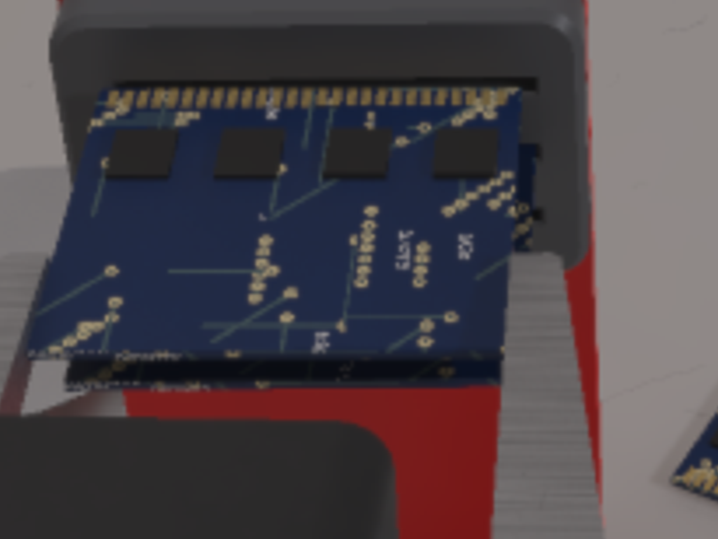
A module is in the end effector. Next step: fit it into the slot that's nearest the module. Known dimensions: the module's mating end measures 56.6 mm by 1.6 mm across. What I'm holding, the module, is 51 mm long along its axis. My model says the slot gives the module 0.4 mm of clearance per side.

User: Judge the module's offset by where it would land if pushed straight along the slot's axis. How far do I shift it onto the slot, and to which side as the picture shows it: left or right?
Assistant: 1.5 mm to the right
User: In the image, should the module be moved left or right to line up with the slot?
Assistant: Right
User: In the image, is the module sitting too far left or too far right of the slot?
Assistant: Left
